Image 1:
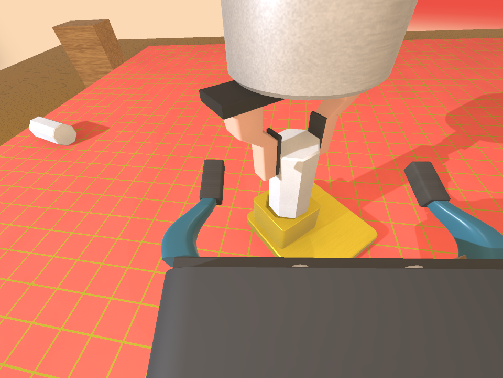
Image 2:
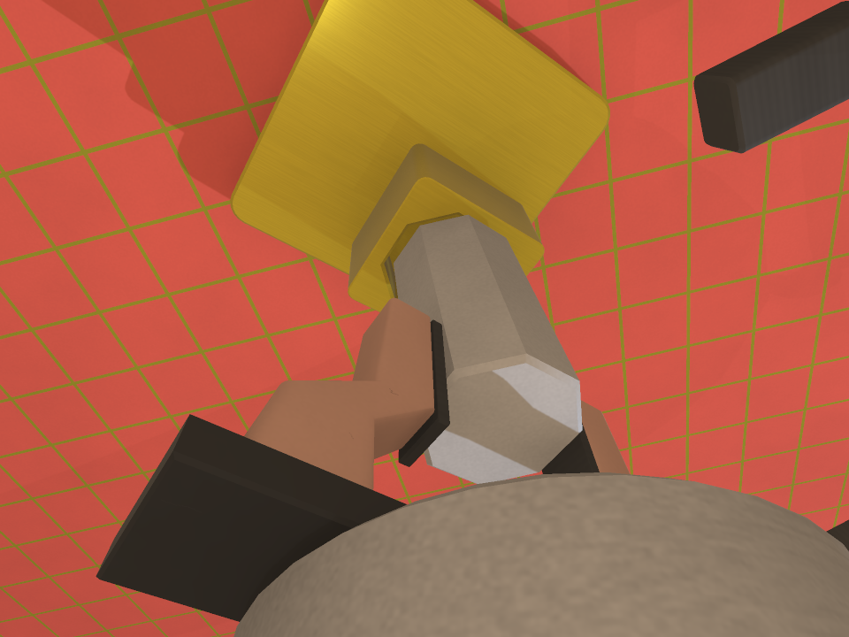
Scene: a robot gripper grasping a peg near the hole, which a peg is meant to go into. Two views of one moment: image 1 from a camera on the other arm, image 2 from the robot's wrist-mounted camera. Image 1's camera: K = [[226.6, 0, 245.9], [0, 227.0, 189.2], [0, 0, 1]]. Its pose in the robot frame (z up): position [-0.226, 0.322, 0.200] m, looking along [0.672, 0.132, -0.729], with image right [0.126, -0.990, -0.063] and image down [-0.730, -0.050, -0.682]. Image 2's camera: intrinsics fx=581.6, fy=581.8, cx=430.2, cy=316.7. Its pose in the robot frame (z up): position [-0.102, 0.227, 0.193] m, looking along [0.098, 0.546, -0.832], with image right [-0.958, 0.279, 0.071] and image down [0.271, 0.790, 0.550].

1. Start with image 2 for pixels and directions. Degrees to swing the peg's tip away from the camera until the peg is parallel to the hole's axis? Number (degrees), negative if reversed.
1
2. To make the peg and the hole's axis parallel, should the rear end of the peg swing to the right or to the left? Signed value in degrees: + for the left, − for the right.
3
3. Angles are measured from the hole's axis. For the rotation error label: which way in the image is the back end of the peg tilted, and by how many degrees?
Right, 3°
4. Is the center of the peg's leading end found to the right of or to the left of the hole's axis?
Right
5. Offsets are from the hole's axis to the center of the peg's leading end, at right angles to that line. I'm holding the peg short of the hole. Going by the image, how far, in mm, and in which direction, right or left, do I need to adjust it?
2.4 mm, left
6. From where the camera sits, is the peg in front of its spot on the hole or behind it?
in front
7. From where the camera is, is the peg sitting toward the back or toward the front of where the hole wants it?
front
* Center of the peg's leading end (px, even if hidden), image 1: (288, 202)
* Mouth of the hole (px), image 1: (286, 202)
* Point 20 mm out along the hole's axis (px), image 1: (287, 187)
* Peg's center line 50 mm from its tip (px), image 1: (292, 160)
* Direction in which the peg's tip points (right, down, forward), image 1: [0.08, 0.65, 0.76]
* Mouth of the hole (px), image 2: (445, 272)
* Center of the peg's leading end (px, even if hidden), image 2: (453, 269)
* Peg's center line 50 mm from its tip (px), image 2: (486, 378)
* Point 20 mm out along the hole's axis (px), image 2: (452, 308)
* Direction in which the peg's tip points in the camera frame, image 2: [-0.12, -0.55, 0.83]
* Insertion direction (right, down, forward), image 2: [-0.07, -0.55, 0.83]
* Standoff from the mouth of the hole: 2.8 mm
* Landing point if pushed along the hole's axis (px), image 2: (452, 264)
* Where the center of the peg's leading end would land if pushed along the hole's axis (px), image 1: (288, 204)
